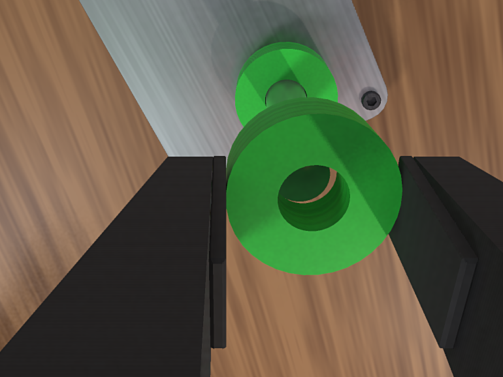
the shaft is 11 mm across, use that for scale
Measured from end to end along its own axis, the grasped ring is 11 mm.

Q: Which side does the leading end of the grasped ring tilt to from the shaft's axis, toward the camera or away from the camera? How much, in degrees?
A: away, 1°
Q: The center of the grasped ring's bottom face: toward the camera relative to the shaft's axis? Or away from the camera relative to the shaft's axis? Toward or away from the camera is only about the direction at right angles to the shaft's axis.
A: toward
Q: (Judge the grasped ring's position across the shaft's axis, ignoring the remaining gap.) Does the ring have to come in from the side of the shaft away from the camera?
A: No
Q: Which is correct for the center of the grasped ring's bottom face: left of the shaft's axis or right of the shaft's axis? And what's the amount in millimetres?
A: right, 0.8 mm
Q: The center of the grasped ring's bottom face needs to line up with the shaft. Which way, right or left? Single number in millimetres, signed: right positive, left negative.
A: -0.8
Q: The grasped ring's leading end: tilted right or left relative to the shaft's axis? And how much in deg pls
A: left, 3°
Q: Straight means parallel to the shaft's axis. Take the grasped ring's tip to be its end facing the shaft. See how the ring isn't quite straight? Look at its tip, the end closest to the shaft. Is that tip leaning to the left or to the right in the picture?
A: Left
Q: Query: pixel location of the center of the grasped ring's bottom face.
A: (304, 173)
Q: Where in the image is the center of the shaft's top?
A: (300, 175)
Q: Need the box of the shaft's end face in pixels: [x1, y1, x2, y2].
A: [270, 147, 330, 201]
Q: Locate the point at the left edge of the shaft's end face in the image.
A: (271, 180)
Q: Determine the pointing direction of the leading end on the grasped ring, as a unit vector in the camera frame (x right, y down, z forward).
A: [0.00, -0.35, 0.94]
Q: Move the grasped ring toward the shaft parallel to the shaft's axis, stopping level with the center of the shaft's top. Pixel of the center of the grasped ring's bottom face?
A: (302, 165)
